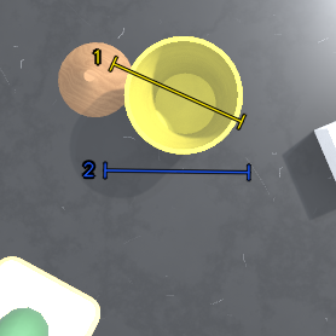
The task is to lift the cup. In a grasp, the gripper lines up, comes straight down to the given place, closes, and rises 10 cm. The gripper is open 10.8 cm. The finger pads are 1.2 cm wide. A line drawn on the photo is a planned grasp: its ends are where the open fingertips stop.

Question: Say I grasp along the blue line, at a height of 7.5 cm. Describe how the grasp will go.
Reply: The fingers miss it, and close on air.
